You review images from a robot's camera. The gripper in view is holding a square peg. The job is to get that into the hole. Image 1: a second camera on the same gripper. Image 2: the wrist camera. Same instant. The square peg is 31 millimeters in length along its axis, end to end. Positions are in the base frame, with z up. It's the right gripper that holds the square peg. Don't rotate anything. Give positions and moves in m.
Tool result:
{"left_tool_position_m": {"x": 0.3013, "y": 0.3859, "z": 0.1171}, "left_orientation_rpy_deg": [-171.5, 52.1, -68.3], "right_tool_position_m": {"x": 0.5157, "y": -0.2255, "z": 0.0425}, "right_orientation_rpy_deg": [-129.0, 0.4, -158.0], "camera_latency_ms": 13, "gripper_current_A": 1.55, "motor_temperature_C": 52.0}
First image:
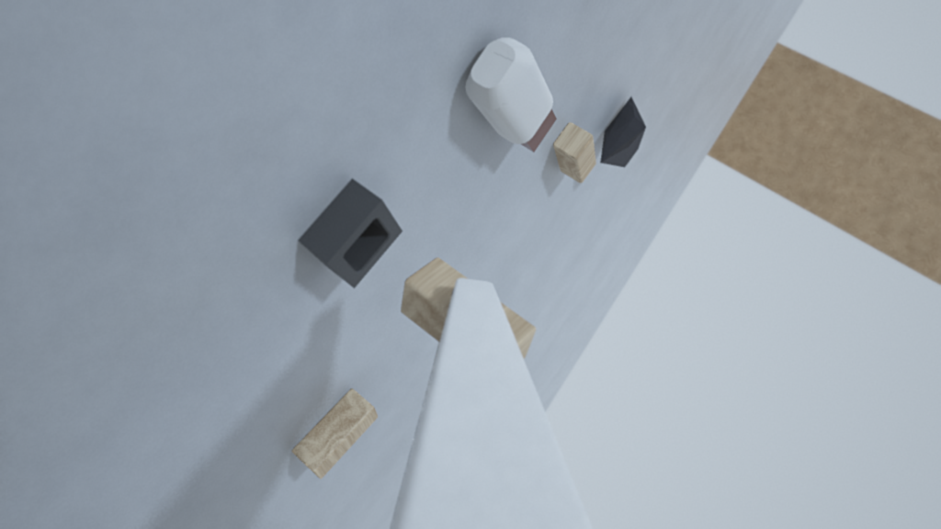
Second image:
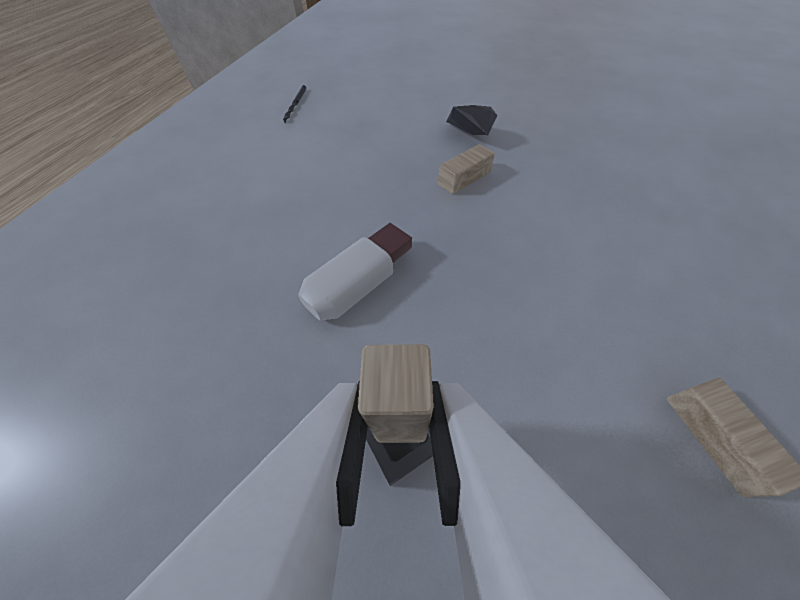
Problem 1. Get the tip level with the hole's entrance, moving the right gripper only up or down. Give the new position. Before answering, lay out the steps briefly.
Now at {"x": 0.5157, "y": -0.2255, "z": 0.0425}
Move by {"x": 0.0000, "y": 0.0000, "z": -0.0178}
x: 0.5157 + 0.0000 = 0.5157
y: -0.2255 + 0.0000 = -0.2255
z: 0.0425 - 0.0178 = 0.0247
Answer: {"x": 0.5157, "y": -0.2255, "z": 0.0247}
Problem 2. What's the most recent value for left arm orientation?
[-171.5, 52.1, -68.3]
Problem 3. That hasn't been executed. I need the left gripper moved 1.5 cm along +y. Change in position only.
{"x": 0.0000, "y": 0.0150, "z": 0.0000}
